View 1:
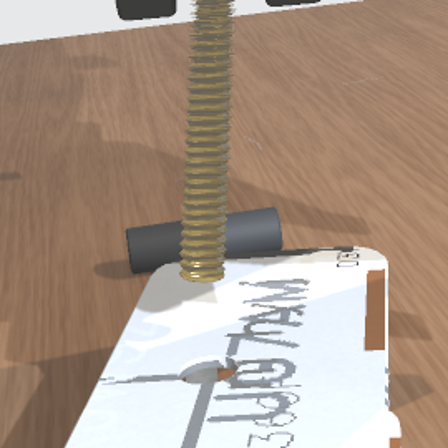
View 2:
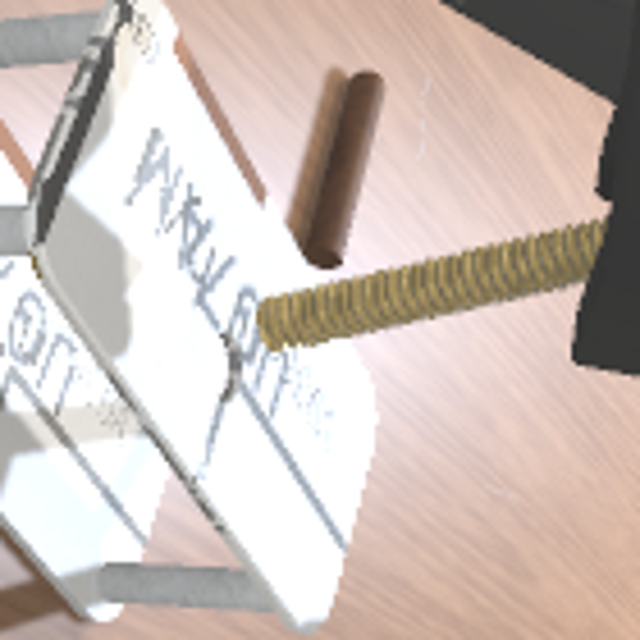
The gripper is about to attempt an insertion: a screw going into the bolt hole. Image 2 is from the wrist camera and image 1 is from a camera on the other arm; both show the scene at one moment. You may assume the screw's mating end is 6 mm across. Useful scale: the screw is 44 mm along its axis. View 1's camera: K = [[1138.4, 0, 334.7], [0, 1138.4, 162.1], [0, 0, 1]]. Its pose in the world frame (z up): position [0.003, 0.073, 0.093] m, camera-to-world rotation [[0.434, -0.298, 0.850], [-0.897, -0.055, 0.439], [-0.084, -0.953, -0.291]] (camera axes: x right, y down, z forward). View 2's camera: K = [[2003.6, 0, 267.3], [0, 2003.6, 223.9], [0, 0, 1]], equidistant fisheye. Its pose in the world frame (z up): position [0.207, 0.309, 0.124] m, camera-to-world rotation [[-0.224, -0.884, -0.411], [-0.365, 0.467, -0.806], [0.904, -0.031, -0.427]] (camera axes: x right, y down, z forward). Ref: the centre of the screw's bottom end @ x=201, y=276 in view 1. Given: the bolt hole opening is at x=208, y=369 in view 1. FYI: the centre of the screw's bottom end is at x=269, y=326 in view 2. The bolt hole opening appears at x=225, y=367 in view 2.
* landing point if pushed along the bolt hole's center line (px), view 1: x=209, y=338
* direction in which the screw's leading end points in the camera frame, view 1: [-0.06, 0.98, 0.16]

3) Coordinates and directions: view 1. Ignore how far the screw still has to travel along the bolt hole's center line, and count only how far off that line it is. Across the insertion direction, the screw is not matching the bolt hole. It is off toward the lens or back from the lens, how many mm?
Back from the lens, 8.8 mm.
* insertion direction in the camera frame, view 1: [0.08, 0.95, 0.29]
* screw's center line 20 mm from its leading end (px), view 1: x=208, y=122

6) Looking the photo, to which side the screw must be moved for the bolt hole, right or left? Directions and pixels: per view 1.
Left

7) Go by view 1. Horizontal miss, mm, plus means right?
0.7 mm
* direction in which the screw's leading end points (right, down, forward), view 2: [-0.87, 0.22, 0.43]
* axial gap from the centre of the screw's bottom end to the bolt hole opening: 8.8 mm
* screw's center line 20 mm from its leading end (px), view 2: x=450, y=284
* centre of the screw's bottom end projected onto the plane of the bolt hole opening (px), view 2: x=191, y=327

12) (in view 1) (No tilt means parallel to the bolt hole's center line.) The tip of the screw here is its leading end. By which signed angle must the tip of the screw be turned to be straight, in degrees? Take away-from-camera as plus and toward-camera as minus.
+6°

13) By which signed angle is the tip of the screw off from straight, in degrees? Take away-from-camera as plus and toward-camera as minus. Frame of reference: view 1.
-6°
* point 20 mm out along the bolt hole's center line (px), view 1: x=188, y=217

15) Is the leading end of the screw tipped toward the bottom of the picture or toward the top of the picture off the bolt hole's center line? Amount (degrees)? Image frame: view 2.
down, 11°
